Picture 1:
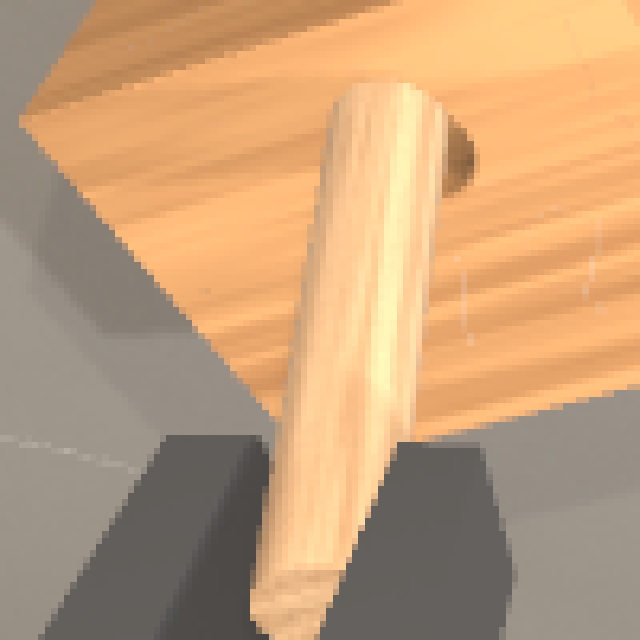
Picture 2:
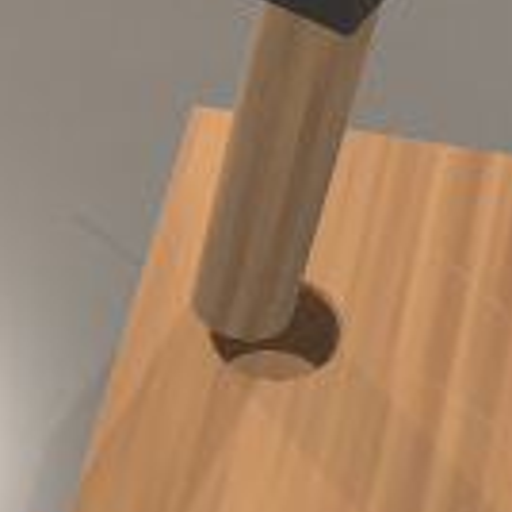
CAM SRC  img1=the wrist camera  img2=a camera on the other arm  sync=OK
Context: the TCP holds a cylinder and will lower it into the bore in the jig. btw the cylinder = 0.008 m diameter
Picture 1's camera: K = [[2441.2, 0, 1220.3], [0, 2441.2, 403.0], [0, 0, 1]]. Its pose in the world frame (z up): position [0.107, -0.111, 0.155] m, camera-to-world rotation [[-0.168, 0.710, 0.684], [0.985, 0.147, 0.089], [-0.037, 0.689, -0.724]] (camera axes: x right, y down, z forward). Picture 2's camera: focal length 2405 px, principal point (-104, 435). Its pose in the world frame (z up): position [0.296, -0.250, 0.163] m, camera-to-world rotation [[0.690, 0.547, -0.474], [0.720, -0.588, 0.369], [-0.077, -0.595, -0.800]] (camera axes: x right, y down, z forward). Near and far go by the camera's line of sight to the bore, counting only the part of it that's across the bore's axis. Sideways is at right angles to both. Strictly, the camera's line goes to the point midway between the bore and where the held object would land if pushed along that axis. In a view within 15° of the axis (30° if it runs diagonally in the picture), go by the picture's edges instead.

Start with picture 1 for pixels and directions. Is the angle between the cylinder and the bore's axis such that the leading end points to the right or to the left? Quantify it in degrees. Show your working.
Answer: Leading end at (389, 123)
30 mm back along its center line: (345, 438)
If it were straight, that would be at (252, 417)
The difference has a component of 92.9 px to the right
At about 17.0 px/mm, that's 92.9 / 17.0 = 5.5 mm
Its rear end leans asin(5.5 / 30) = 11° that way, so its leading end points to the left
Answer: 11° left
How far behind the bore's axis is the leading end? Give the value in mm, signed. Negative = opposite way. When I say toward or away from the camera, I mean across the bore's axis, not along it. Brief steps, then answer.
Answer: Picture 1: leading end at (389, 123), bore at (403, 150)
Picture 2: leading end at (241, 303), bore at (275, 327)
Let g be the gap along the axis, d the offset away from picture 1's camera, and s the offset to the right in picture 1
s ≈ -1.6 mm
In picture 1 it looks -1.4 mm out along the axis: 0.67 g + 0.74 d = -1.4
In picture 2 it looks 1.7 mm out along the axis: 0.63 g - 0.66 d + 0.4 s = 1.7
Solving: g = 0.9 mm, d = -2.7 mm
Answer: -2.7
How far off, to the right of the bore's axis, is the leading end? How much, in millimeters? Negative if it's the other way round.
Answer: -1.6
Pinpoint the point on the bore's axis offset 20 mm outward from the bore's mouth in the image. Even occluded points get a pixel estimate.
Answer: (319, 337)
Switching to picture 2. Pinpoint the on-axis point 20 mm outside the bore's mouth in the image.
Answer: (289, 145)
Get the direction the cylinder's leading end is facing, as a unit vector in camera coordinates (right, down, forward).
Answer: [-0.08, 0.67, 0.74]
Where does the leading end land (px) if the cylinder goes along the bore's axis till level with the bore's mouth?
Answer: (240, 310)
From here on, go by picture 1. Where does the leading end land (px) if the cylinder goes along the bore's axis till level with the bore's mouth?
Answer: (393, 116)
